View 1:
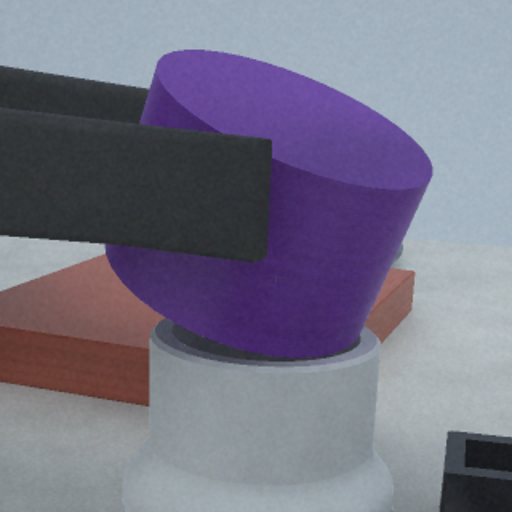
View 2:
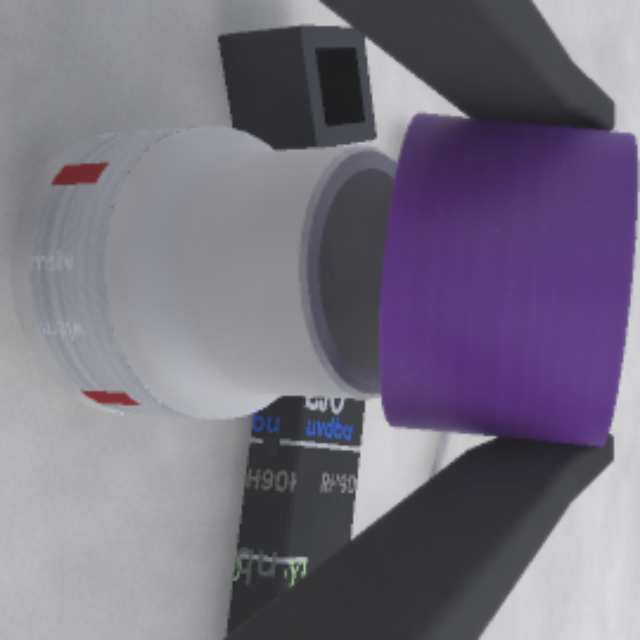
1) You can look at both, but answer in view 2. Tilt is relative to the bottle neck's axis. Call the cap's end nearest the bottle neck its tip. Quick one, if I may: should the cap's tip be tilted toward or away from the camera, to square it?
Away
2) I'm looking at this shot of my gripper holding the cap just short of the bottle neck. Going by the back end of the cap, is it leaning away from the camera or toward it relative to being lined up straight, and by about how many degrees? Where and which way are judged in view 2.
Away from the camera, 21°
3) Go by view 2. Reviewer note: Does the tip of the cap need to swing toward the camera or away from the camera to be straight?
The tip needs to swing 21° away from the camera.
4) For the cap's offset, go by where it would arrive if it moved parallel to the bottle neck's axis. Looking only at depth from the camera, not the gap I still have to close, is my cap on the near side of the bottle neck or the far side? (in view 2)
It's on the near side.
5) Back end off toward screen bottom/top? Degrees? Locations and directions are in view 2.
Toward screen bottom, 6°
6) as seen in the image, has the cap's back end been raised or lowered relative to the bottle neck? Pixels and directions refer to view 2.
it's been lowered.
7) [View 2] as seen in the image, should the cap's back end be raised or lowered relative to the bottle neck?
it should be raised.
